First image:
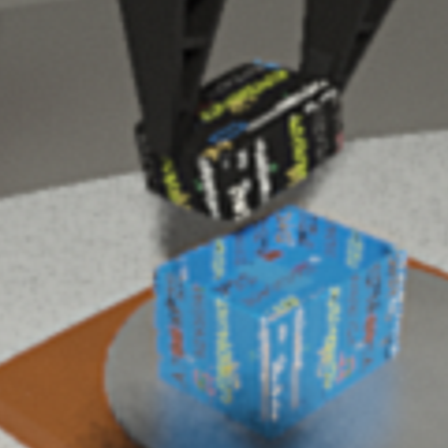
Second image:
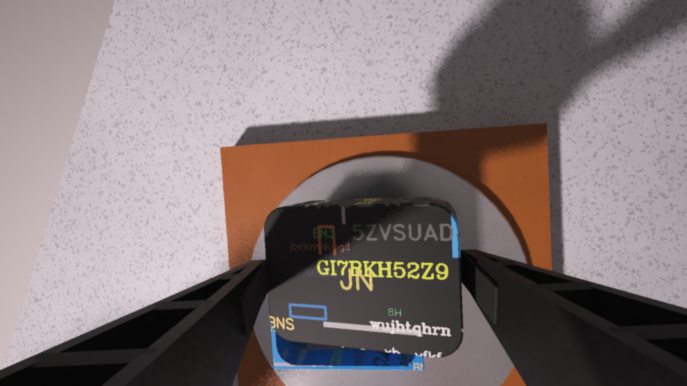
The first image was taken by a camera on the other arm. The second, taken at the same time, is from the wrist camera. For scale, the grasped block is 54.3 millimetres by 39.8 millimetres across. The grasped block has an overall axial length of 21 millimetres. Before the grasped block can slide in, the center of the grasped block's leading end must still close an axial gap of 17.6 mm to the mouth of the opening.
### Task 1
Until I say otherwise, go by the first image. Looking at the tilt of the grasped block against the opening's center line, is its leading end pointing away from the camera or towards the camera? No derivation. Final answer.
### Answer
away
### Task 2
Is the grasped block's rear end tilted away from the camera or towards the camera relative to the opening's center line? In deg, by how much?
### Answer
towards, 8.3 deg
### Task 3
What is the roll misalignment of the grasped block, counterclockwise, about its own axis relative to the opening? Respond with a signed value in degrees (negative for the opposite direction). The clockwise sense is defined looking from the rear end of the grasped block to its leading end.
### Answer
-0.4
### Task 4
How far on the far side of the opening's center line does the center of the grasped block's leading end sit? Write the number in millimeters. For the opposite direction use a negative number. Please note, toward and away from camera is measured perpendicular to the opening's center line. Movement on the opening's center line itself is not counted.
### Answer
26.9
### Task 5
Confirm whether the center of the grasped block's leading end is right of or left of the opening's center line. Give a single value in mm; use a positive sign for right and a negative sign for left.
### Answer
-10.9
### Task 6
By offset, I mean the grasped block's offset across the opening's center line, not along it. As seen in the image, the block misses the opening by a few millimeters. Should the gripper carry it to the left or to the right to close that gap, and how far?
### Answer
To the right, 10.9 mm
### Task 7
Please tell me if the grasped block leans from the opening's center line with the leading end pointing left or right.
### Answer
right
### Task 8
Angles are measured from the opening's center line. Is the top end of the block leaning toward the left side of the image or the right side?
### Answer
Left side
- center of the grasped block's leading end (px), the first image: (246, 165)
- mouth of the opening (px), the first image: (282, 256)
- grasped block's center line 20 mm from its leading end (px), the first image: (237, 107)
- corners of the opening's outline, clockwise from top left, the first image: (160, 268), (291, 207), (399, 248), (272, 319)
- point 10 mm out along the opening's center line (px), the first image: (283, 225)
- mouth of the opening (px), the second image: (343, 314)
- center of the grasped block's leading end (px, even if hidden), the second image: (371, 258)
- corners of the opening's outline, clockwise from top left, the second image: (270, 263), (414, 259), (419, 366), (277, 365)
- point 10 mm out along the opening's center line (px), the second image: (340, 325)
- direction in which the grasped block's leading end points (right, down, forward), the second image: [0.30, -0.06, 0.95]
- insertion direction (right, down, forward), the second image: [0.11, -0.05, 0.99]
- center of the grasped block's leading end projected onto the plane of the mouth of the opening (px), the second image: (372, 247)
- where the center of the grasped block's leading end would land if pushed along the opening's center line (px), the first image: (246, 217)
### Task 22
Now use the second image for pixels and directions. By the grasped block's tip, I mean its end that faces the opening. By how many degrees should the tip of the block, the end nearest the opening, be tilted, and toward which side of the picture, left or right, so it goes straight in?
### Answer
10.6° to the left
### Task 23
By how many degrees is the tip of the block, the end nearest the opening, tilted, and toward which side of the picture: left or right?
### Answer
10.6° to the right
